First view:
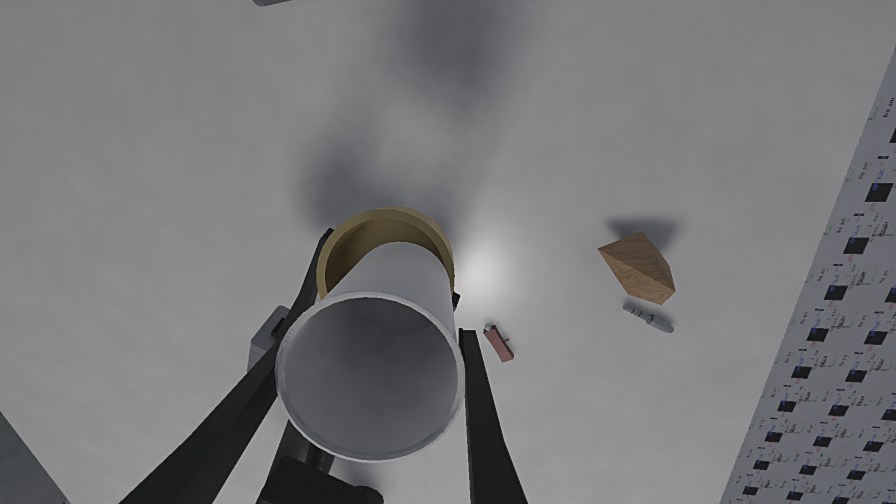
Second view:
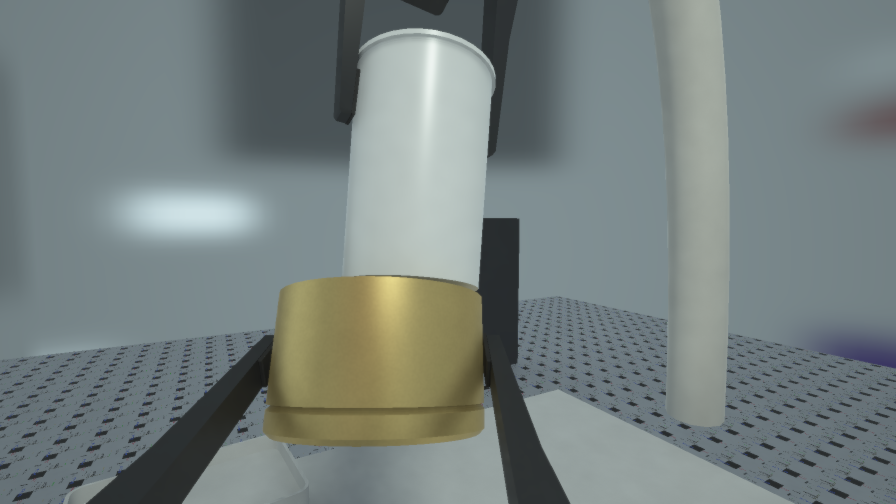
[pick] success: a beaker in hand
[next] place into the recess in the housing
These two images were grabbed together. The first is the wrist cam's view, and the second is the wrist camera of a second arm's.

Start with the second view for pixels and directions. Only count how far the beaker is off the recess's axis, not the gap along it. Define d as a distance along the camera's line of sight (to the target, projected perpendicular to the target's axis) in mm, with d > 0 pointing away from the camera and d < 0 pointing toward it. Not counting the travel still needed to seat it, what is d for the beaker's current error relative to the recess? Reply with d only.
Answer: -1.4
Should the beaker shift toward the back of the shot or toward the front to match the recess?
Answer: Toward the back
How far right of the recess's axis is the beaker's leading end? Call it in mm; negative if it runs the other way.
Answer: 10.2
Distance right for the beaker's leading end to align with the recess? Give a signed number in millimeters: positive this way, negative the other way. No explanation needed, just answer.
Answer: -10.2
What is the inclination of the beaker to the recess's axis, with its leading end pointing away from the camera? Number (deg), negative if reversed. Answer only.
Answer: 5
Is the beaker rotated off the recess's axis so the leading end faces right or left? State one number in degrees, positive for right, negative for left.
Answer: -2
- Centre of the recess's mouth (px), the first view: (385, 278)
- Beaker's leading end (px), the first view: (401, 289)
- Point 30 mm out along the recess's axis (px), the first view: (376, 291)
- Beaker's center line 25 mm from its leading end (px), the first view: (395, 306)
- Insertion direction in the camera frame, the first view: [0.00, -0.15, 0.99]
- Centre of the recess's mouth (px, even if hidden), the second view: (383, 299)
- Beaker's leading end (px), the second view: (410, 286)
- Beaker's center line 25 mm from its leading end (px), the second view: (414, 225)
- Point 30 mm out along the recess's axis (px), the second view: (387, 227)
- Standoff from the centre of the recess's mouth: 5.5 mm
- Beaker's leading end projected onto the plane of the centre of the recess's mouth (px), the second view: (410, 299)
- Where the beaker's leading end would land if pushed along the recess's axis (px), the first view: (402, 287)
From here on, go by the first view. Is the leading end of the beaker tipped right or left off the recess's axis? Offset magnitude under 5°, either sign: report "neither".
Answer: neither
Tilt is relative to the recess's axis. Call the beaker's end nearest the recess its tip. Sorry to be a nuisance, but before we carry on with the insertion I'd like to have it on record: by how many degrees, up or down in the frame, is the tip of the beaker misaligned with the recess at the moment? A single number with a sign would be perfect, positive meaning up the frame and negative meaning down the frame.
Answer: +6°
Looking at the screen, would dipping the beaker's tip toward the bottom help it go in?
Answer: Yes
